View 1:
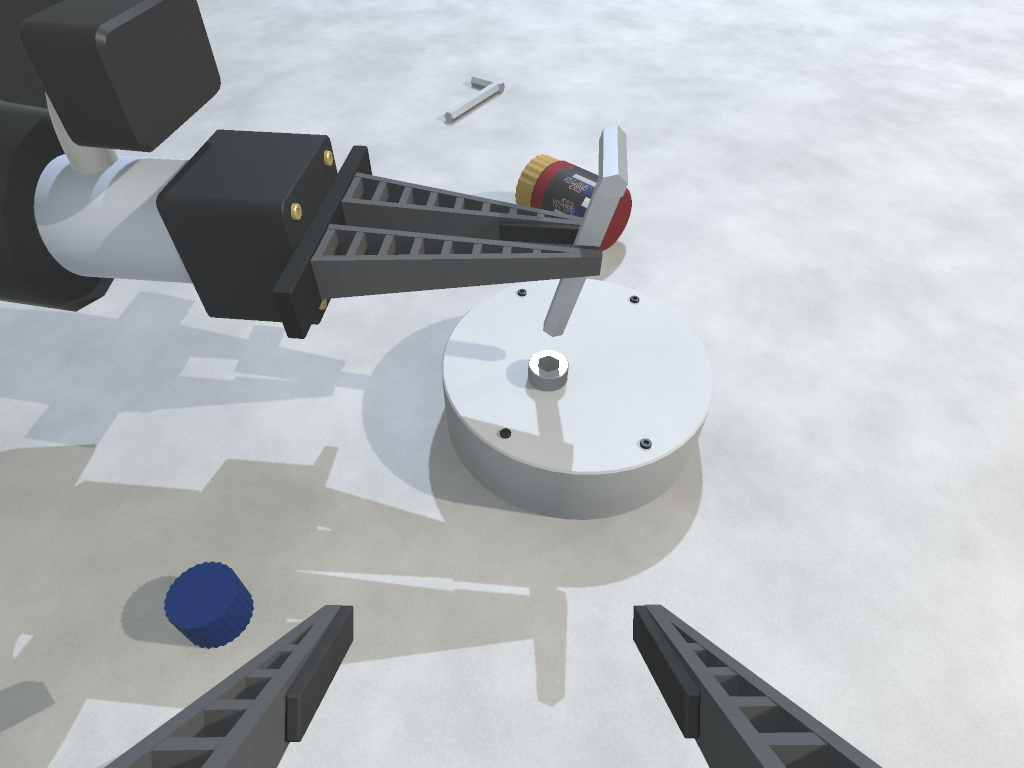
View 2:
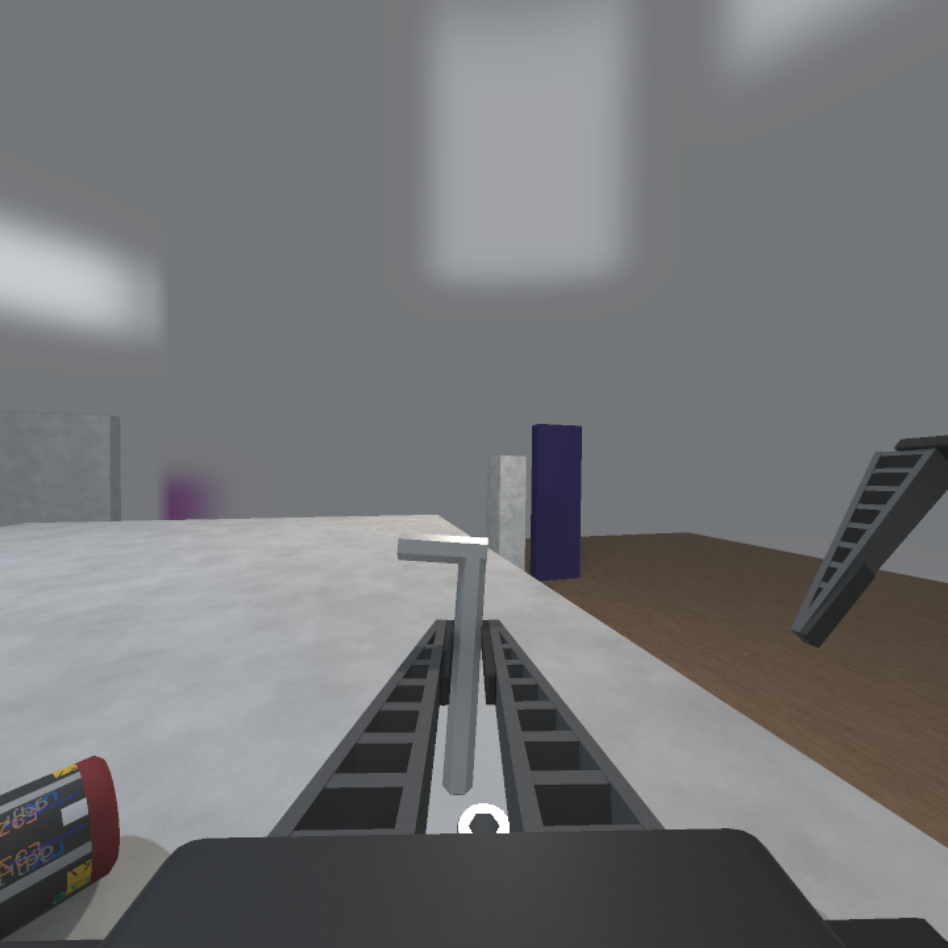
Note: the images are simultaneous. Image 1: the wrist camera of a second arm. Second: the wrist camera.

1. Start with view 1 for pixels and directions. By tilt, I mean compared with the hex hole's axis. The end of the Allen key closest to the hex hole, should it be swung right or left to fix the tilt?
It should be swung right.
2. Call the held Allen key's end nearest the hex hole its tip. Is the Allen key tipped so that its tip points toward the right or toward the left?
Its tip points toward the left.
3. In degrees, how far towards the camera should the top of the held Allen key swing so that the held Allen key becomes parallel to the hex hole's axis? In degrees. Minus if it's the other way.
-4
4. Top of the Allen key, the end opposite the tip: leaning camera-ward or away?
Camera-ward
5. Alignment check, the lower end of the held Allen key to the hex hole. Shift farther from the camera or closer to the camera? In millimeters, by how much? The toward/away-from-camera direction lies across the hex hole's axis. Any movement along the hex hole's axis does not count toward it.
Closer, 8.1 mm
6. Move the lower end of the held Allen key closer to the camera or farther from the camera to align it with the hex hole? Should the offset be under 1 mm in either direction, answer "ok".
Closer
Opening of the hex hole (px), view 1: [548, 363]
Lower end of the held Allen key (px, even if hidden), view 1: [552, 329]
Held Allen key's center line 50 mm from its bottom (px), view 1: [592, 230]
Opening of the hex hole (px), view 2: [484, 825]
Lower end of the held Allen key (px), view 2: [457, 788]
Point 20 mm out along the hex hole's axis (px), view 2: [484, 760]
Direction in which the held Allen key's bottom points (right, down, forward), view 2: [-0.07, 0.98, -0.19]
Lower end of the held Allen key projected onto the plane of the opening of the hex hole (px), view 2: [456, 824]
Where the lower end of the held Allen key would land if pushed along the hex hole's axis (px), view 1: [551, 349]
